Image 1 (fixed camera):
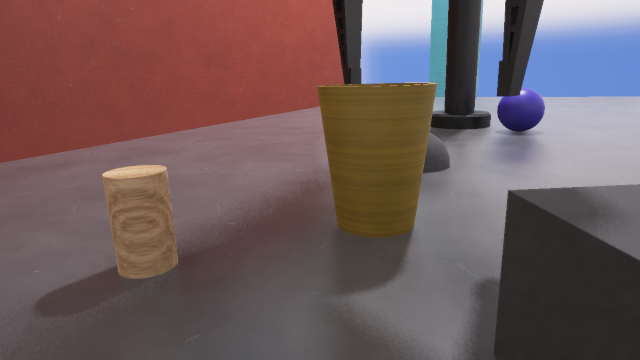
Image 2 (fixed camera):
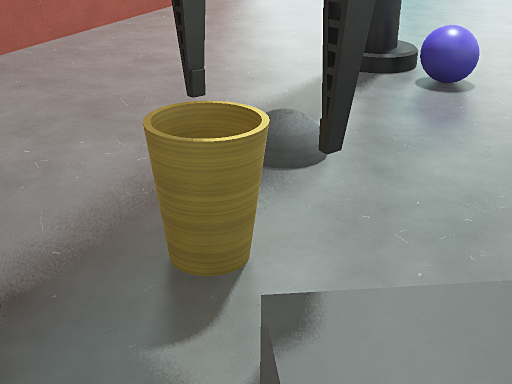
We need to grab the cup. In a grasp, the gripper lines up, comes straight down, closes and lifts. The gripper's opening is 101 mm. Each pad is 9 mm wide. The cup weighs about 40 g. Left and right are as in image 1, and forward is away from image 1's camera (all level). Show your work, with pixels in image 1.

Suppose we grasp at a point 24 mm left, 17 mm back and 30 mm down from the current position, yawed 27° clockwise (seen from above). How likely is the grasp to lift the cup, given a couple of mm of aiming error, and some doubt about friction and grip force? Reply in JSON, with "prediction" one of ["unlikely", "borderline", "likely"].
Open fingertips: [354, 139] and [410, 175]
Their height above the table: 39 mm
Way in: clear.
The fingers overlap it by 35 mm from their tips.
Width at the pads: 55 mm
Once gripped, the pads press on it head-on.
Weight: about 40 g
Center of mass: [375, 159], 1 mm horizontally from the middle of where it's gripped
The pads can hold that.
Answer: {"prediction": "likely"}
